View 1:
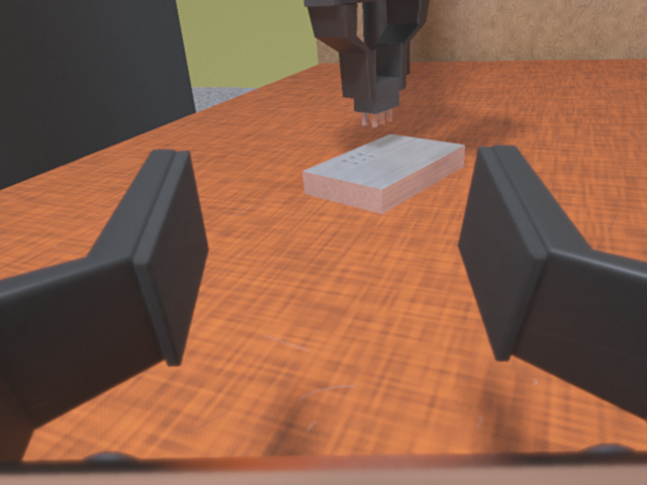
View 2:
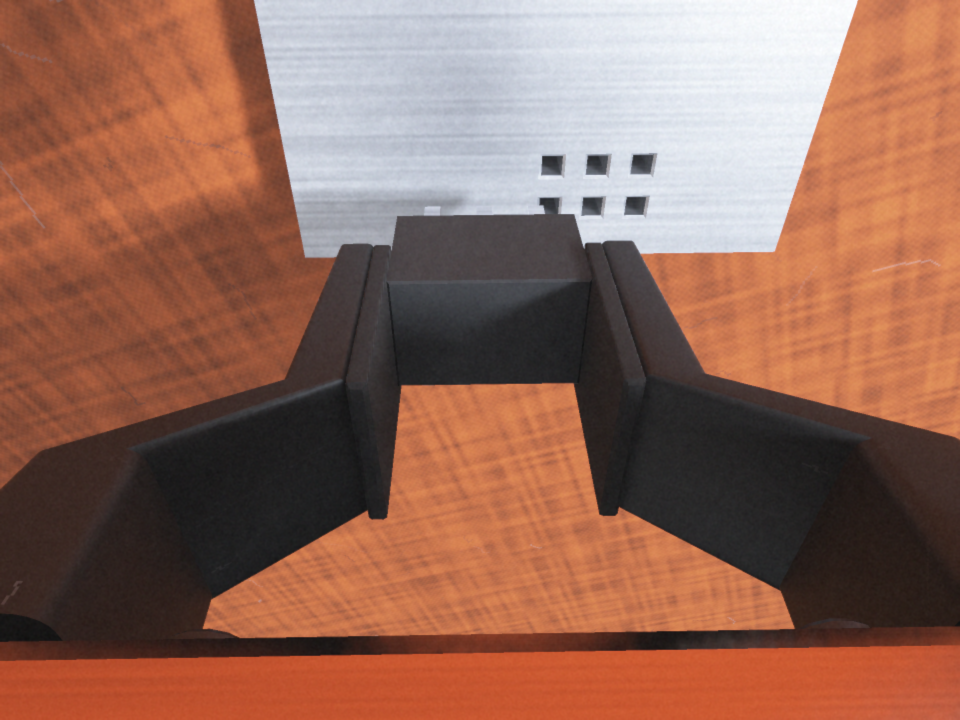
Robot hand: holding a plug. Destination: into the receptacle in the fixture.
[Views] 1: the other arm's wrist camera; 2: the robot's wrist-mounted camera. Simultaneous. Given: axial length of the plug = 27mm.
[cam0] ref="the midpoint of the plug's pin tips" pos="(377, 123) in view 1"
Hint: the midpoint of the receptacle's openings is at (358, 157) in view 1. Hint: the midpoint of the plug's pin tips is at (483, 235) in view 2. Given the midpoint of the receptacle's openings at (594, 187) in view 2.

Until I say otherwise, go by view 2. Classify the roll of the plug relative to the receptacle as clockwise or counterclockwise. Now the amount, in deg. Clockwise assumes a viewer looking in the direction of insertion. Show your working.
Across its leading end, its midline runs from (426, 236) to (541, 235)
Matched to the receptacle, that would run from (426, 236) to (541, 235)
So it's rolled about 0°
Answer: 0 degrees
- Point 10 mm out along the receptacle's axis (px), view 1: (357, 142)
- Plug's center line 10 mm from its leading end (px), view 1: (376, 107)
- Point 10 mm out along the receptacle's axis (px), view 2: (603, 213)
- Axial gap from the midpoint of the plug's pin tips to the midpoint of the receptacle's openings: 17.3 mm
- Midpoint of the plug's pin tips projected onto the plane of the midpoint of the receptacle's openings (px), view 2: (481, 188)
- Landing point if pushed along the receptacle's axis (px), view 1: (377, 149)
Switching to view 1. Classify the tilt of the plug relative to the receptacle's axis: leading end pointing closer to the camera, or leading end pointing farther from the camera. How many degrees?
0 degrees
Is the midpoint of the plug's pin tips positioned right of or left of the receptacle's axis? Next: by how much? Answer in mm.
12.5 mm right
